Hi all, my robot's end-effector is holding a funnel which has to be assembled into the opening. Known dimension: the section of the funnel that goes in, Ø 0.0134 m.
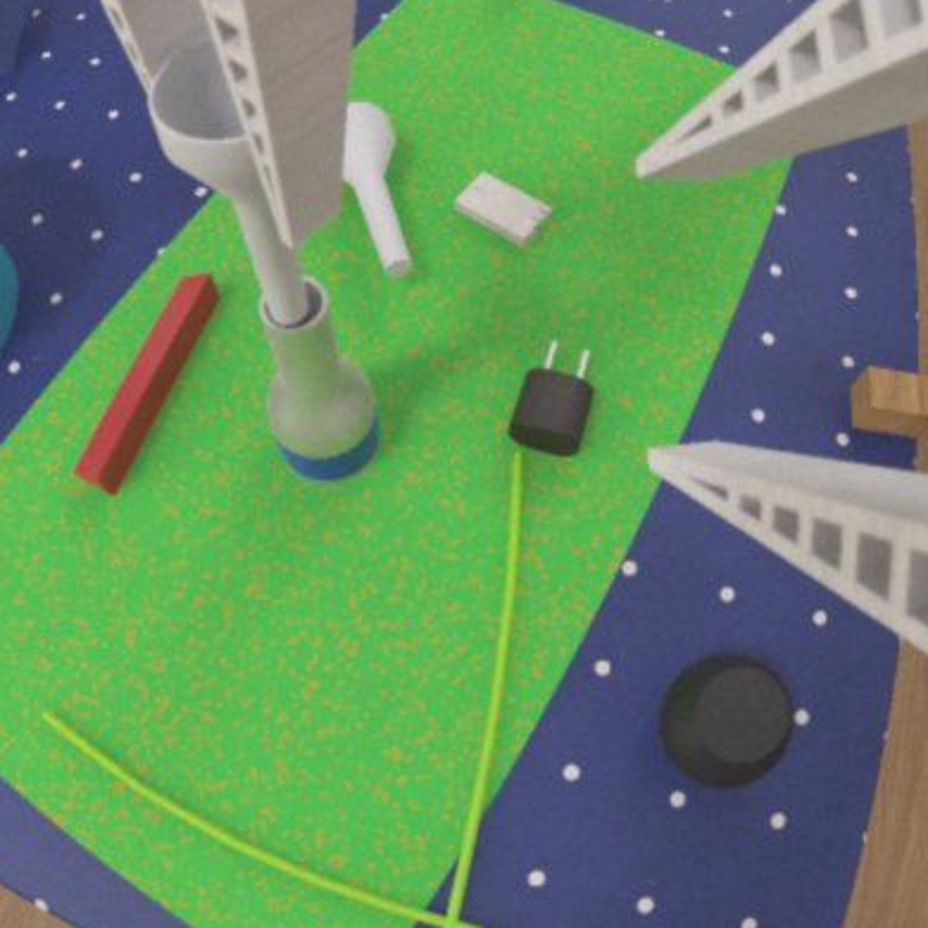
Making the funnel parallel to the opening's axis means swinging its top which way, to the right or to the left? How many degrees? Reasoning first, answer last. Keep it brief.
Bottom at [289, 308]
50 mm back along its center line: [258, 184]
If it were straight, that would be at [256, 186]
The difference has a component of 2.0 px to the right
At about 4.4 px/mm, that's 2.0 / 4.4 = 0.5 mm
Its top leans asin(0.5 / 50) = 1° that way, so its bottom points to the left
Answer: 1 deg left
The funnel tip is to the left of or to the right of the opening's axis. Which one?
Left
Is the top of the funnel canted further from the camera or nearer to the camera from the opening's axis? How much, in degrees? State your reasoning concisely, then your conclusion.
Bottom at [289, 308]
50 mm back along its center line: [258, 184]
If it were straight, that would be at [256, 186]
The difference has a component of 1.3 px further from the camera
At about 3.15 px/mm, that's 1.3 / 3.15 = 0.4 mm
Its top leans asin(0.4 / 50) = 0° that way
Answer: 0 deg
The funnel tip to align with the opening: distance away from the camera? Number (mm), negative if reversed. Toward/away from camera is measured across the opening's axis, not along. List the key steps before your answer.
Bottom at [289, 308], opening at [293, 303]
Gap along the axis ≈ 5.3 mm
Pushed straight in, it lands at [291, 319]
Its miss has a component of 15.2 px nearer to the camera
Scale that way ≈ 2.91 px/mm
Offset = 15.2 / 2.91 = 5.2 mm
Answer: 5.2
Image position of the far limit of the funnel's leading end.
[285, 293]
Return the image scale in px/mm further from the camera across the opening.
2.9
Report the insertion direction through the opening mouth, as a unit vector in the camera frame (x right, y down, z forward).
[0.04, 0.52, 0.85]
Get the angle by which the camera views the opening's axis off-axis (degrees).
36
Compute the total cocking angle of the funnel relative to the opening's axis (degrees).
1
